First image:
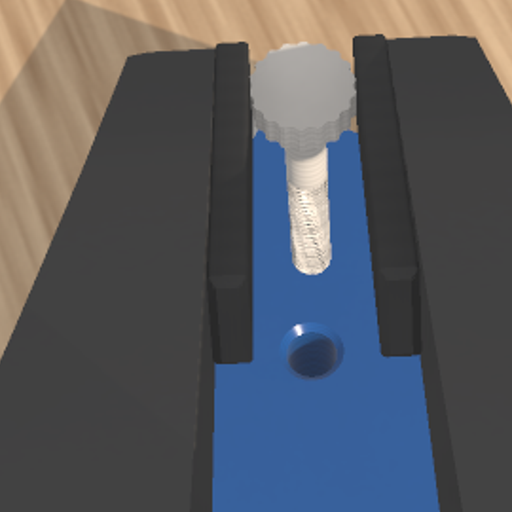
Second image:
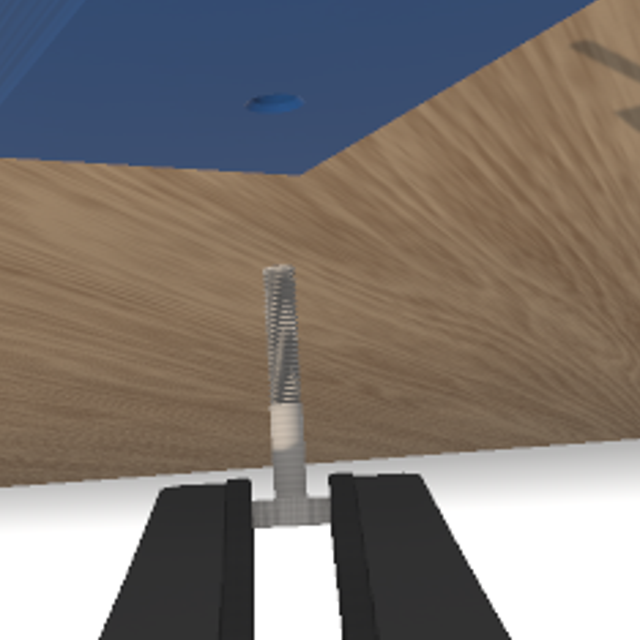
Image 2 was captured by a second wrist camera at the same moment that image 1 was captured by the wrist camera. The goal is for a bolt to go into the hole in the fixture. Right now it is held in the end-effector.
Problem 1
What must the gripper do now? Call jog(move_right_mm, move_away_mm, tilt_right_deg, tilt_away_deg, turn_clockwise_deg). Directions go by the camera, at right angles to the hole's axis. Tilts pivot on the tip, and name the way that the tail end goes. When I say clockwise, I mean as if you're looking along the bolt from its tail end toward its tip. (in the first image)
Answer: jog(-0.4, -0.4, 0, 0, 0)
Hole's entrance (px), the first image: (311, 351)
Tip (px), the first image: (311, 258)
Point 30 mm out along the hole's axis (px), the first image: (300, 154)
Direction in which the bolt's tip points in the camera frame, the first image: [0.09, 0.56, 0.83]
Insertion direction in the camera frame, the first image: [0.09, 0.56, 0.83]
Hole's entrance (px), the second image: (274, 104)
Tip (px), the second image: (278, 268)
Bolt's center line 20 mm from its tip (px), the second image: (290, 490)
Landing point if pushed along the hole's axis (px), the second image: (270, 105)
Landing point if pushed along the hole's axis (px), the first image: (316, 346)
